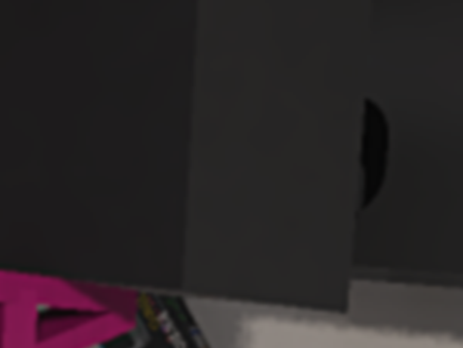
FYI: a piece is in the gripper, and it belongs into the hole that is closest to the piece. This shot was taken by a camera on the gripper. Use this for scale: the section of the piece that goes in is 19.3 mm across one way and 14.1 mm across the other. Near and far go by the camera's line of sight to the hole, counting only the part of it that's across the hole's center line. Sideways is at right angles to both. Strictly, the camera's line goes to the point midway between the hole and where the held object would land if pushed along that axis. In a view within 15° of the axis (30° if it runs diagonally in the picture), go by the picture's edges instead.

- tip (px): [326, 190]
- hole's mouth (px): [330, 155]
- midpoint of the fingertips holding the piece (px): [119, 127]
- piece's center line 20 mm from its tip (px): [213, 152]
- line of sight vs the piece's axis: 45 degrees
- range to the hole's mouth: 12.8 cm
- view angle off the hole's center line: 46 degrees

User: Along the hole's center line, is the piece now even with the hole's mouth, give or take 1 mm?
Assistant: yes
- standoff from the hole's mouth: 0.2 mm
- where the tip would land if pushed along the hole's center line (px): [327, 190]
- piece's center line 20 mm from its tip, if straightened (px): [213, 150]

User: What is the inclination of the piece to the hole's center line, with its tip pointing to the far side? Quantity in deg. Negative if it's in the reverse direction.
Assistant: 0
